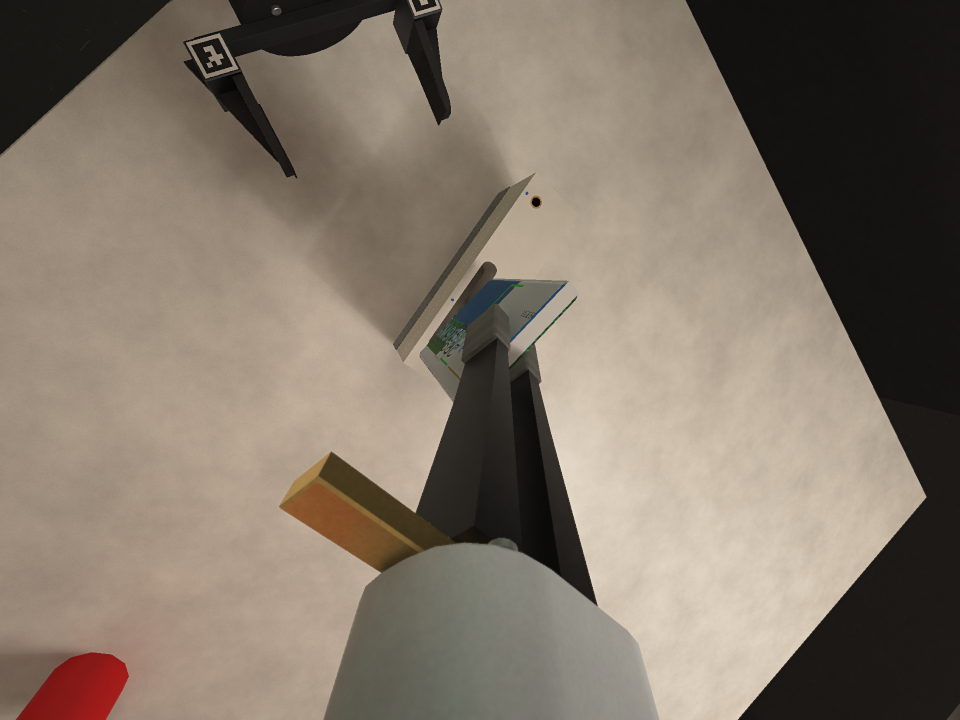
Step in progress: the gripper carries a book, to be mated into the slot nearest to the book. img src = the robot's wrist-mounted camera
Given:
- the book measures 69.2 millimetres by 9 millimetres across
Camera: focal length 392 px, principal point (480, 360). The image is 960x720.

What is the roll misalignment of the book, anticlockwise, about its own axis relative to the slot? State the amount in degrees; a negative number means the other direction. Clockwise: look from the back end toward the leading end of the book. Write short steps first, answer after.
Across its leading end, its midline runs from (422, 359) to (496, 282)
Matched to the slot, that would run from (429, 364) to (490, 276)
So it's rolled about 9° clockwise
=> -9
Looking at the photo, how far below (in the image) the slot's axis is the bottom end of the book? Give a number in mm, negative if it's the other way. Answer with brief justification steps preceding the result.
Leading end at (459, 320), slot at (462, 307)
Gap along the axis ≈ 15.2 mm
Pushed straight in, it lands at (454, 318)
Its miss has a component of 10.8 px toward the bottom of the picture
Scale that way ≈ 1.48 px/mm
Offset = 10.8 / 1.48 = 7.3 mm
=> 7.3
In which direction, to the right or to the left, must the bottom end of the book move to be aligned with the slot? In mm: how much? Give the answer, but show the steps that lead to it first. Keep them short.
Leading end at (459, 320), slot at (462, 307)
Gap along the axis ≈ 15.2 mm
Pushed straight in, it lands at (454, 318)
Its miss has a component of 8.4 px to the left
Scale that way ≈ 1.44 px/mm
Offset = 8.4 / 1.44 = 5.8 mm
=> 5.8 mm right
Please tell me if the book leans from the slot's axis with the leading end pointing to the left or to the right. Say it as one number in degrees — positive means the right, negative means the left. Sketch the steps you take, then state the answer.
Leading end at (459, 320)
50 mm back along its center line: (483, 331)
If it were straight, that would be at (483, 331)
The difference has a component of 0.0 px to the left
At about 1.84 px/mm, that's 0.0 / 1.84 = 0.0 mm
Its back end leans asin(0.0 / 50) = 0° that way
=> 0
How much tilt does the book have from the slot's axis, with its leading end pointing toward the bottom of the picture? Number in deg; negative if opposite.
0
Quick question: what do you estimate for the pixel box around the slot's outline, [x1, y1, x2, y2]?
[429, 261, 495, 352]
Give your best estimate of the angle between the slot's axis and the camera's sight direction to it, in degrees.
15
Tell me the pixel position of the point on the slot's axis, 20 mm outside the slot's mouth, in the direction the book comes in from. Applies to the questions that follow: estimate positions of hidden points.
(470, 309)
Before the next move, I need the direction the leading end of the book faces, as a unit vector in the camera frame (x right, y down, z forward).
[-0.29, -0.20, 0.94]
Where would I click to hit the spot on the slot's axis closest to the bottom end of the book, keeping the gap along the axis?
(468, 309)
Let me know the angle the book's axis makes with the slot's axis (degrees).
0
